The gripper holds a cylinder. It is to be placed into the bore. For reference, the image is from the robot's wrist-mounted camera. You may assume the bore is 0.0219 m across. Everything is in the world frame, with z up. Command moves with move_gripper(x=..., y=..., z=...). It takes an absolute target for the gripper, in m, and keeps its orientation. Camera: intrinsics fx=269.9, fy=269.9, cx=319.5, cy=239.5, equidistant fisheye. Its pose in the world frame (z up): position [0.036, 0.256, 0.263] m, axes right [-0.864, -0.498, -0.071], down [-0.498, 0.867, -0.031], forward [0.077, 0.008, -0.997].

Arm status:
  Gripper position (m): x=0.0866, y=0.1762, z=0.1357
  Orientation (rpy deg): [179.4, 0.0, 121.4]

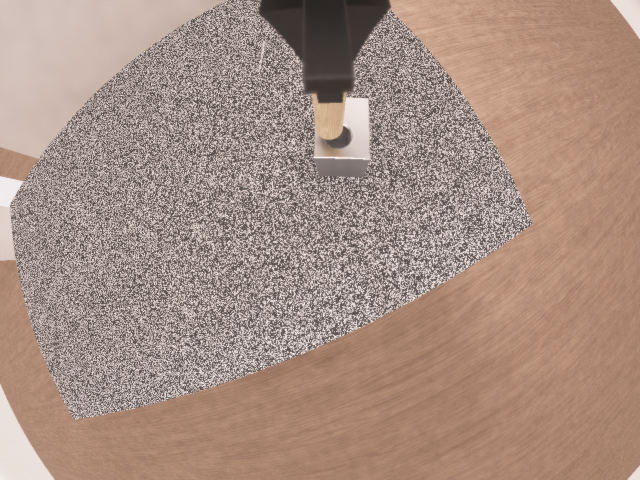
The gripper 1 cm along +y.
move_gripper(x=0.0866, y=0.1862, z=0.1357)
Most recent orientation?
[179.4, 0.0, 121.4]
